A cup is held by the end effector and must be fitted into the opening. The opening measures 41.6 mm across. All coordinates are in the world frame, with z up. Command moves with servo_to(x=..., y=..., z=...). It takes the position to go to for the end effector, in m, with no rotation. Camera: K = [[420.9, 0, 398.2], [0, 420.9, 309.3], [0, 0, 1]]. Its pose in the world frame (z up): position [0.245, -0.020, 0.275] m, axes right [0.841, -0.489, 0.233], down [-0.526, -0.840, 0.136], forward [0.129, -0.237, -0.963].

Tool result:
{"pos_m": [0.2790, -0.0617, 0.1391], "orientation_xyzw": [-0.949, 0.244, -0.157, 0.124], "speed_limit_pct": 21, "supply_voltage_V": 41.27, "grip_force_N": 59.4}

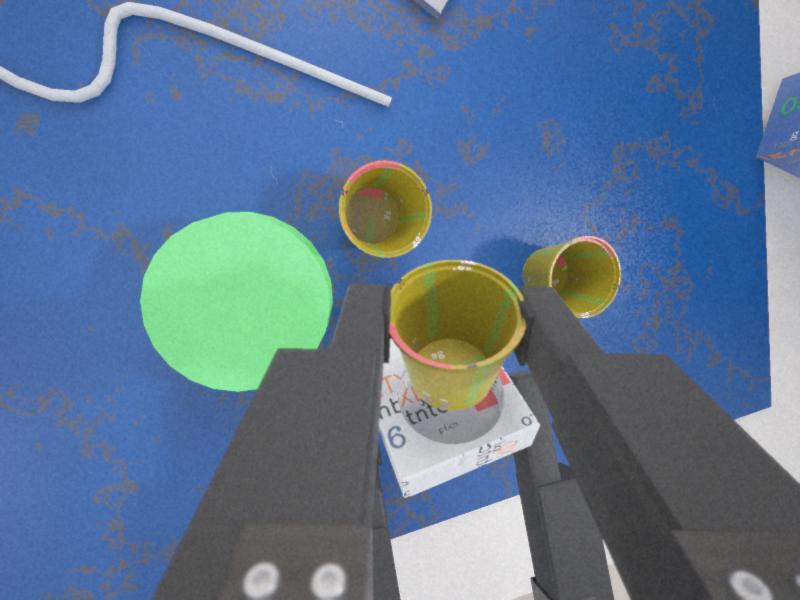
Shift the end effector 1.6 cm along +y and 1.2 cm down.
servo_to(x=0.2790, y=-0.0457, z=0.1271)
